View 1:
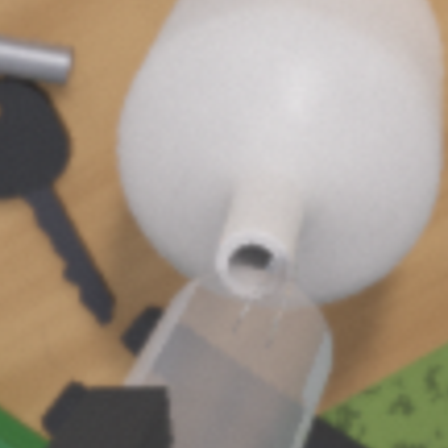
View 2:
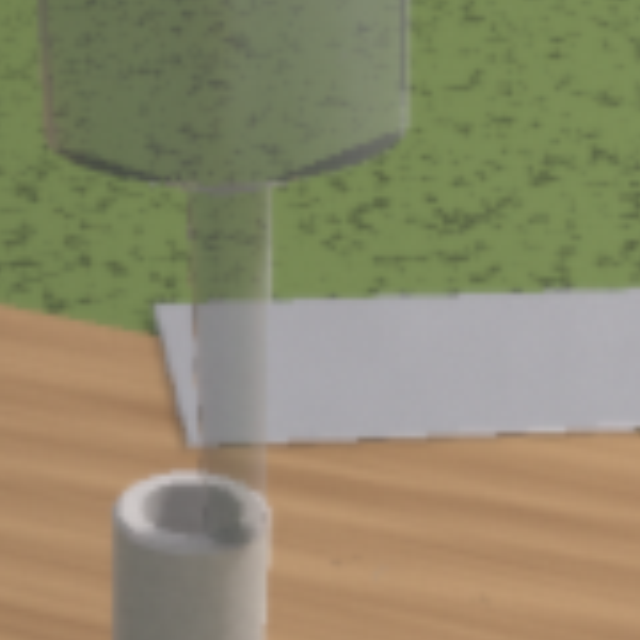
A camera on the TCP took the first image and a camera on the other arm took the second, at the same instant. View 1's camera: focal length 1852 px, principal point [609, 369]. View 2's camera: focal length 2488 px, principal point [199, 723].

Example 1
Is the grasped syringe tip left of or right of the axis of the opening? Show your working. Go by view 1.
Tip at [284, 266], opening at [252, 266]
Gap along the axis ≈ 0.3 mm
Pushed straight in, it lands at [284, 265]
Its miss has a component of 30.9 px right
Scale that way ≈ 8.21 px/mm
Offset = 30.9 / 8.21 = 3.8 mm
So: right

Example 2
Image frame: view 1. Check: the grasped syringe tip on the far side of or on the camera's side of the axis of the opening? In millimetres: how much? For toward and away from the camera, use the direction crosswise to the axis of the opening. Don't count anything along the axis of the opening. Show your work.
View 1: tip at [284, 266], opening at [252, 266]
View 2: tip at [235, 531], opening at [191, 508]
Let g be the gap along the axis, d the offset away from view 1's camera, and s the offset to the right in view 1
s ≈ 3.8 mm
In view 1 it looks -1.0 mm out along the axis: 0.39 g + 0.92 d - 0.02 s = -1.0
In view 2 it looks -1.3 mm out along the axis: 0.86 g - 0.2 d - 0.47 s = -1.3
Solving: g = 0.3 mm, d = -1.1 mm
So: camera's side, 1.1 mm

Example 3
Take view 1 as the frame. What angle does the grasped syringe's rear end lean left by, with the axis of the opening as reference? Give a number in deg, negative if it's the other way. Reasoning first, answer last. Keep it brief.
Tip at [284, 266]
30 mm back along its center line: [236, 369]
If it were straight, that would be at [261, 370]
The difference has a component of 25.1 px left
At about 9.31 px/mm, that's 25.1 / 9.31 = 2.7 mm
Its rear end leans asin(2.7 / 30) = 5° that way, so its tip points right
So: 5
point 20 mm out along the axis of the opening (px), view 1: [235, 332]
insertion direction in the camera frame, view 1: [-0.07, -0.43, 0.90]
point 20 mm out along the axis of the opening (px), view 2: [200, 190]
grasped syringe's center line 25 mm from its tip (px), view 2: [225, 106]
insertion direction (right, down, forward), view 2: [-0.03, 0.81, 0.58]
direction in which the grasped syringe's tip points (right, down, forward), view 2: [0.03, 0.86, 0.52]
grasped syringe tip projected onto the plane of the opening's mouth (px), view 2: [234, 535]

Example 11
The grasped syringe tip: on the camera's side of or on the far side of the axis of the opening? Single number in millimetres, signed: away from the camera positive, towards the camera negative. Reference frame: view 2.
-3.0
